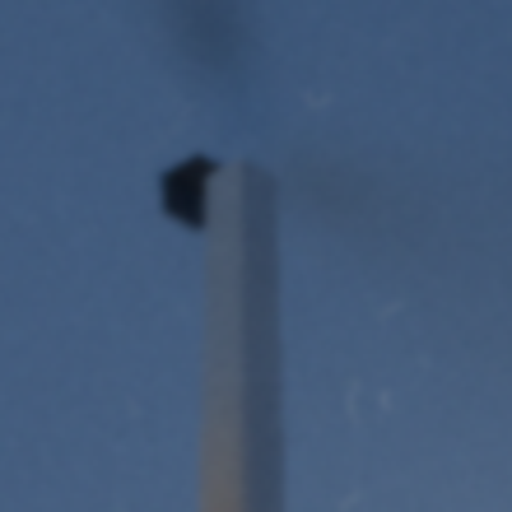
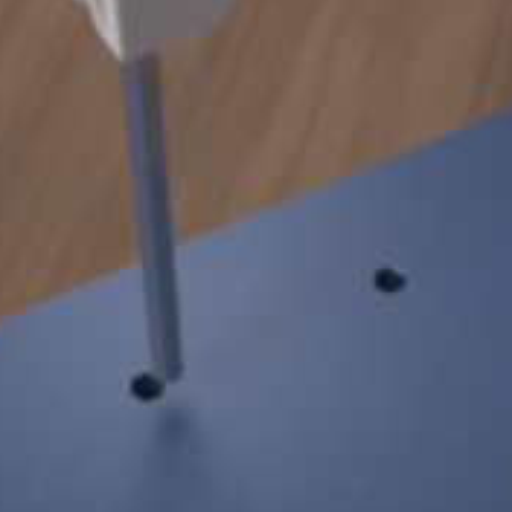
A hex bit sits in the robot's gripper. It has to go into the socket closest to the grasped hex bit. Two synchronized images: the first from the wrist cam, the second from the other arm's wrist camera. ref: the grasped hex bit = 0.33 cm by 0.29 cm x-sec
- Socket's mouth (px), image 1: [199, 193]
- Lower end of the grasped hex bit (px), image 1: [242, 192]
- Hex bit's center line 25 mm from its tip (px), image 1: [242, 470]
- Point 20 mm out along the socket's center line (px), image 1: [192, 399]
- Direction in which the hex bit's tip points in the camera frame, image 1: [0.00, -0.38, 0.92]
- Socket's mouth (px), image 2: [147, 386]
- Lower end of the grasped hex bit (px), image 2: [168, 372]
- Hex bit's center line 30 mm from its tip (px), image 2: [149, 168]
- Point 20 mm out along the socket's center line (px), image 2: [133, 267]
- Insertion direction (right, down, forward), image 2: [0.00, 0.47, 0.88]
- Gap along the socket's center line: 4.0 mm
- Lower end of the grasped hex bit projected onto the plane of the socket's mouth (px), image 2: [170, 393]
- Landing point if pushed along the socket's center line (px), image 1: [242, 156]
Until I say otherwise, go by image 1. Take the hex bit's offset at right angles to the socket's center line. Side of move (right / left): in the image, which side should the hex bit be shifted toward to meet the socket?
Left
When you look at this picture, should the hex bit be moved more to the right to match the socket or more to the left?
left
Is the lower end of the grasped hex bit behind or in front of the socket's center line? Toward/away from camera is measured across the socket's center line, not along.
In front
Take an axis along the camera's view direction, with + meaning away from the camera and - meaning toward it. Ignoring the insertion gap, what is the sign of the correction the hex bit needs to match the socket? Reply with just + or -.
+
